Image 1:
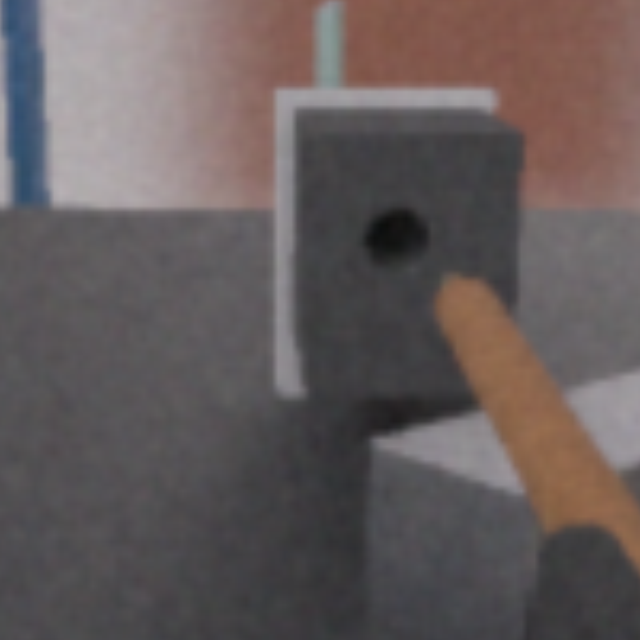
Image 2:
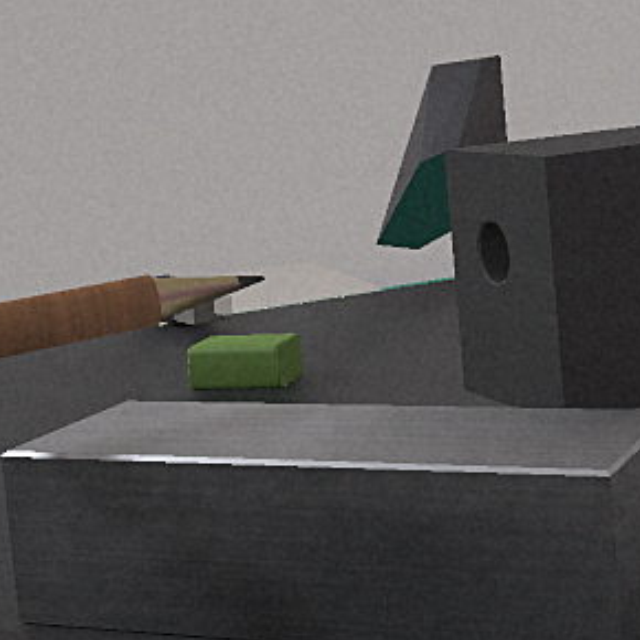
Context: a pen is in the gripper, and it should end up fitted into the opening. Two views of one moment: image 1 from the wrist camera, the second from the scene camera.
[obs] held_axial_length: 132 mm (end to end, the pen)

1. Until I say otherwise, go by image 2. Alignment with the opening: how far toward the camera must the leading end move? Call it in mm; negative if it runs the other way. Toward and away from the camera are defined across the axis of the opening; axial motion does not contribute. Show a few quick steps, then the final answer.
Leading end at [263, 277], opening at [492, 253]
Gap along the axis ≈ 42.1 mm
Pushed straight in, it lands at [497, 239]
Its miss has a component of 7.0 px toward the camera
Scale that way ≈ 2.7 px/mm
Offset = 7.0 / 2.7 = 2.6 mm
Answer: -2.6
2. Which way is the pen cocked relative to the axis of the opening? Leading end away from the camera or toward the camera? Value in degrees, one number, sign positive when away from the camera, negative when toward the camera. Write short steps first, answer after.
If it were straight, the pen would be seen about 71° from end-on
It's seen about 71° from end-on
Its back end leans 71 - 71 = 0°
Answer: 0
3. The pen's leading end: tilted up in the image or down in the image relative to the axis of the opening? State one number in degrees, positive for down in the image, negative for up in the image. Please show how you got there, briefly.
Leading end at [263, 277]
30 mm back along its center line: [66, 317]
If it were straight, that would be at [65, 310]
The difference has a component of 7.0 px down in the image
At about 6.86 px/mm, that's 7.0 / 6.86 = 1.0 mm
Its back end leans asin(1.0 / 30) = 2° that way, so its leading end points up in the image
Answer: -2
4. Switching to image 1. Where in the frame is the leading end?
[446, 275]
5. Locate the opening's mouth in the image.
[397, 240]
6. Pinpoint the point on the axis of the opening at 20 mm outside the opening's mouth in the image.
[412, 263]
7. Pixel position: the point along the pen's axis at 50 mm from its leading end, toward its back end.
[510, 382]
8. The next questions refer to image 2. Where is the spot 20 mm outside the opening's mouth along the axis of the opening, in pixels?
[387, 270]
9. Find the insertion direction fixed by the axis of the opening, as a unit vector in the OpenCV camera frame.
[0.83, -0.11, 0.55]
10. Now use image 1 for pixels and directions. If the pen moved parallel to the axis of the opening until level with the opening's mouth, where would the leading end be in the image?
[411, 225]
